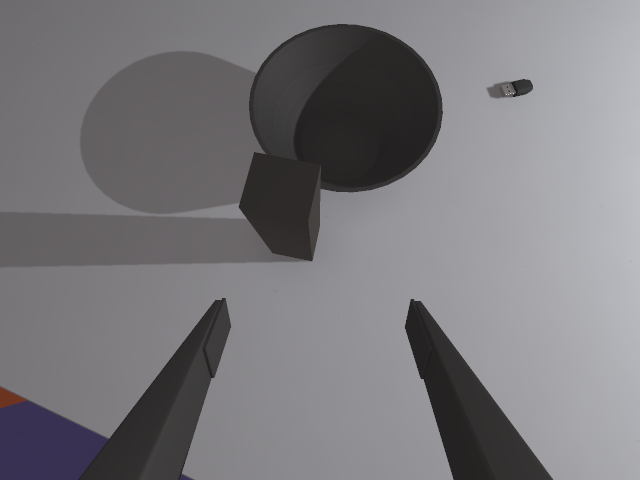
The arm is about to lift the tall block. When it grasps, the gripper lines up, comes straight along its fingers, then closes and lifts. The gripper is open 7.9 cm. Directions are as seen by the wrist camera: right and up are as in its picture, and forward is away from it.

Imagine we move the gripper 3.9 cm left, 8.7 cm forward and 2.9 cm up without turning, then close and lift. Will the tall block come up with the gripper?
No.
